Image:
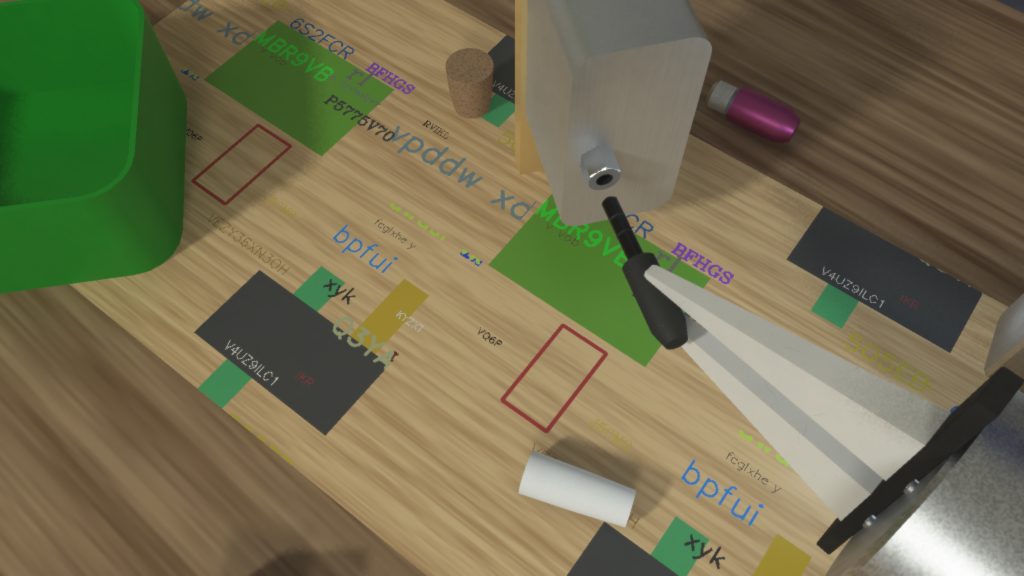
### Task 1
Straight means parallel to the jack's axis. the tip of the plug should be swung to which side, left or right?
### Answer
right
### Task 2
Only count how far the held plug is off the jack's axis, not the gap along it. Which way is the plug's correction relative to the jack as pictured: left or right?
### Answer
Right
